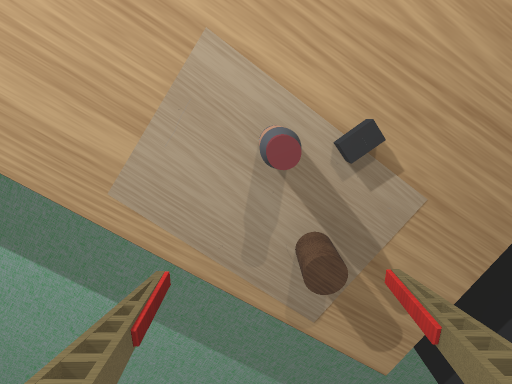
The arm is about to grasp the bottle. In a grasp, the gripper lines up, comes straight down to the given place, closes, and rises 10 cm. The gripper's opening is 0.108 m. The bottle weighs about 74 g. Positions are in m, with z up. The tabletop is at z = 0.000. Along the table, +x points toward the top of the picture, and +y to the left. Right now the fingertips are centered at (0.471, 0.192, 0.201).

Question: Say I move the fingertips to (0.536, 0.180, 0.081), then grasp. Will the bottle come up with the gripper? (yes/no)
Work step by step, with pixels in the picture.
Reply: Open fingertips: (219, 133) and (343, 132)
Their height above the table: 0.081 m
Way in: clear.
The fingers overlap it by 0.023 m from their tips.
They meet a corner or a slope.
That's too steep for friction to hold.
Answer: no
